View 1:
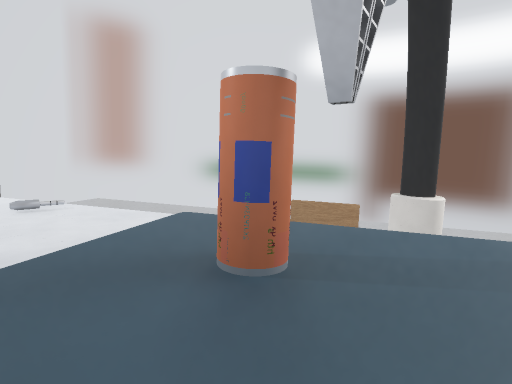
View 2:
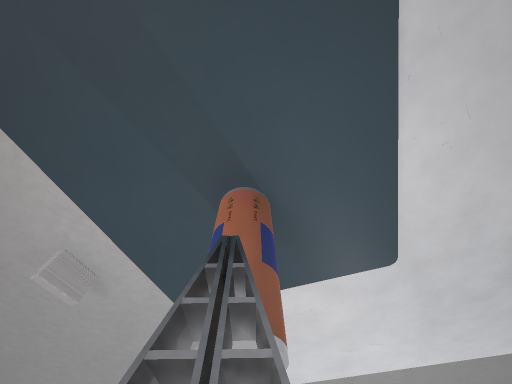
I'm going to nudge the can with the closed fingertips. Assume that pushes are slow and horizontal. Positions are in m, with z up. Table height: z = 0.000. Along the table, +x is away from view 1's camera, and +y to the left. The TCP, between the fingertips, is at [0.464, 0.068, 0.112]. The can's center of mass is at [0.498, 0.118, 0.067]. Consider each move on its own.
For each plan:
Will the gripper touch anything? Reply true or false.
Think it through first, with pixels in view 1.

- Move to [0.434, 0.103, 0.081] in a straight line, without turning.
Path of the gripper's tip: [341, 102] to [286, 153]
Height above the table: 0.112 m to 0.081 m
Nothing is in the way.
Answer: false

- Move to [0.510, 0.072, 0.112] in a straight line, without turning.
Path of the gripper's tip: [341, 102] to [318, 114]
Height above the table: 0.112 m to 0.112 m
Nothing is in the way.
Answer: false
